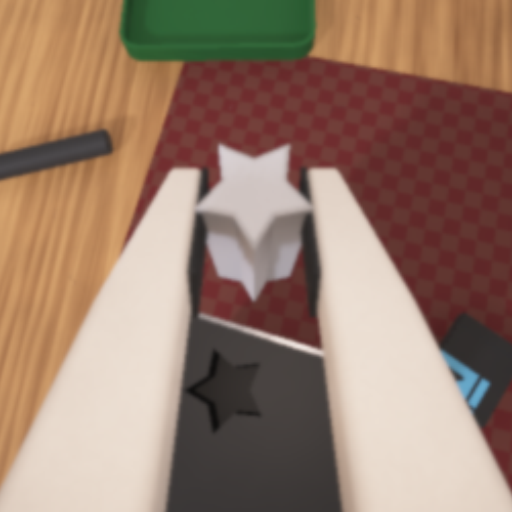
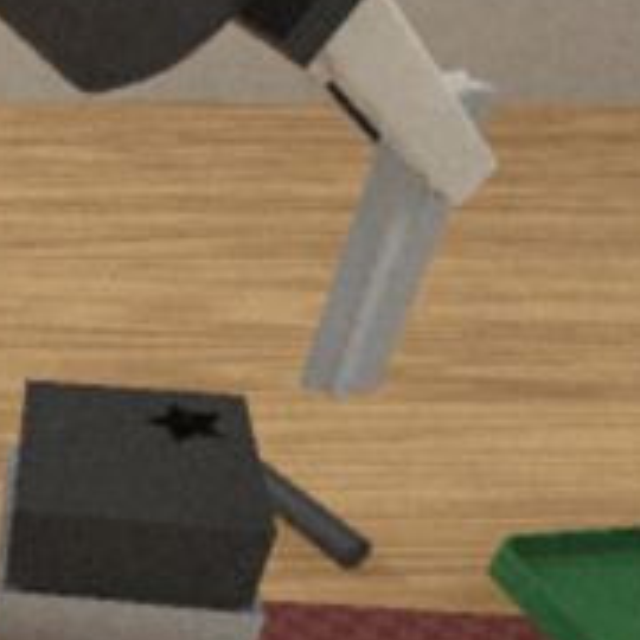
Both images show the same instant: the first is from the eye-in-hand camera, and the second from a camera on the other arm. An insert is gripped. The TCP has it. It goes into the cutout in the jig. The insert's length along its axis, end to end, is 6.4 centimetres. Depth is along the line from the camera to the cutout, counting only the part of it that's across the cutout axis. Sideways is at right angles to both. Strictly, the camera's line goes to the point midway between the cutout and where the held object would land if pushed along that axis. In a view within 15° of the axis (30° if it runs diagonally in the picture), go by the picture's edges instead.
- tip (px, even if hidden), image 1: [254, 265]
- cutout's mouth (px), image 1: [226, 389]
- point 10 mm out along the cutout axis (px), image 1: [222, 390]
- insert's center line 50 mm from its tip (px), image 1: [254, 213]
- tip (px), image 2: [335, 383]
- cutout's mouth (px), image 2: [187, 423]
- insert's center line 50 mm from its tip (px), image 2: [417, 158]
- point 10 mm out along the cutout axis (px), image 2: [196, 386]
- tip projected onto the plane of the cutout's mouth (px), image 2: [318, 430]
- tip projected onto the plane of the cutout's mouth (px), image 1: [256, 274]
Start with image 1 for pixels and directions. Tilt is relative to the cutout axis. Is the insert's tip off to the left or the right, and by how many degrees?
The left, 3°
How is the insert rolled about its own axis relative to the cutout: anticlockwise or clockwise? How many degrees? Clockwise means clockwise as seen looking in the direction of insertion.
anticlockwise, 17°
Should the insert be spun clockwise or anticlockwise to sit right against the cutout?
clockwise
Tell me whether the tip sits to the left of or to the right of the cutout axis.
right
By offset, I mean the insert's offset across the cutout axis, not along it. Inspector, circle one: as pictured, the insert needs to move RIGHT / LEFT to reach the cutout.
Left
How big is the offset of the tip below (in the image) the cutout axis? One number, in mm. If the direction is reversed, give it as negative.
-32.1
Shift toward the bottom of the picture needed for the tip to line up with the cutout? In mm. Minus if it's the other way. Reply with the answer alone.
+32.1
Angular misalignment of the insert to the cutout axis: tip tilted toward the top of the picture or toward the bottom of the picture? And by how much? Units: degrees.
up, 1°
